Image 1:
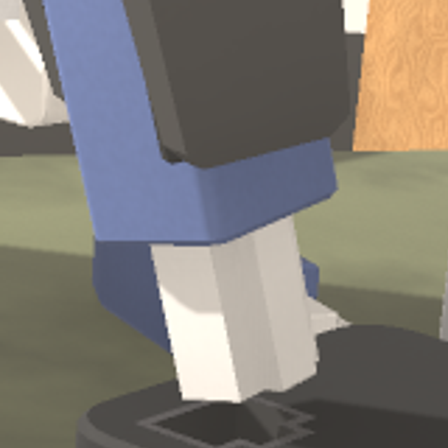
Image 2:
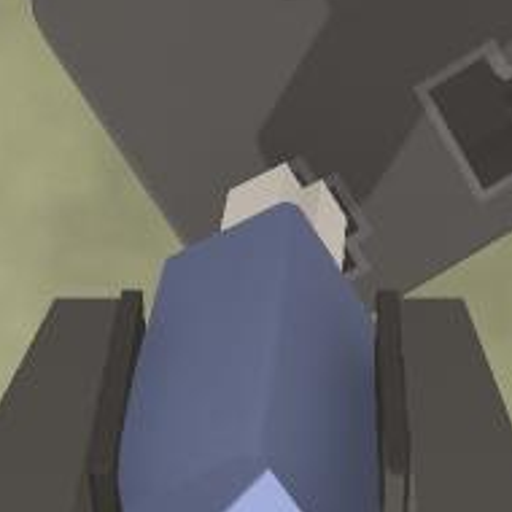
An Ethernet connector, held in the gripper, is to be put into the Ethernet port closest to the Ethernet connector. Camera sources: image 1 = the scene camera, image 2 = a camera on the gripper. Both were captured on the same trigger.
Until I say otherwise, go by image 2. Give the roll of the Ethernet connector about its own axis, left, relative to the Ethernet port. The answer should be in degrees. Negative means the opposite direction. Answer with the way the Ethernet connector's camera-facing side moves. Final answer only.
0

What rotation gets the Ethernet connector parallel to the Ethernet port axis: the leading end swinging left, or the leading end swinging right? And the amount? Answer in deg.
Left, 12 deg

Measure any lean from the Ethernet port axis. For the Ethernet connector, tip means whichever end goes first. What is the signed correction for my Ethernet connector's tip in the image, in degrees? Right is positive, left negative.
-12°

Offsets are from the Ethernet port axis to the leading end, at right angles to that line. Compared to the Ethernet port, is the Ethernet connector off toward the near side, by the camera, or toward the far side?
Toward the near side, 3.0 mm.

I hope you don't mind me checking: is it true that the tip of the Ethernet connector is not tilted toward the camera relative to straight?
No

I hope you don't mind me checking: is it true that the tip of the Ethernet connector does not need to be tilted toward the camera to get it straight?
Yes

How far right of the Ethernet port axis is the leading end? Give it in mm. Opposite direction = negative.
-0.7

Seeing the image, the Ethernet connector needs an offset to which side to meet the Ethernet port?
The right

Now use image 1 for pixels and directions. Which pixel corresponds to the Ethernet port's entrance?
(227, 420)

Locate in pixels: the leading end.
(252, 381)

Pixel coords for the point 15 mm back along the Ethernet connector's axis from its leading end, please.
(220, 219)

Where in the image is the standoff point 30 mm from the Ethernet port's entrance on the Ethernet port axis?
(257, 89)

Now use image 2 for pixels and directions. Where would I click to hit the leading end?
(287, 220)

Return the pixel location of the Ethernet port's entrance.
(298, 236)

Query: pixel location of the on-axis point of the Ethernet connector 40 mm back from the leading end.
(250, 471)

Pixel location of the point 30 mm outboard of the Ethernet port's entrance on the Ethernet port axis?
(330, 338)

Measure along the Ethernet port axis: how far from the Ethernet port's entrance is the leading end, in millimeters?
3.1 mm

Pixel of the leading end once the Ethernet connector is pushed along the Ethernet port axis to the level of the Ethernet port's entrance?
(284, 211)

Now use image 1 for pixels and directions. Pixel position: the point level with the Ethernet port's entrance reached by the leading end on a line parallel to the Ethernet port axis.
(249, 413)

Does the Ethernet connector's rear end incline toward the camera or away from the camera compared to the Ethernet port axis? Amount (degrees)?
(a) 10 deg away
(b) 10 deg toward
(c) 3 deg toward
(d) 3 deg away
d
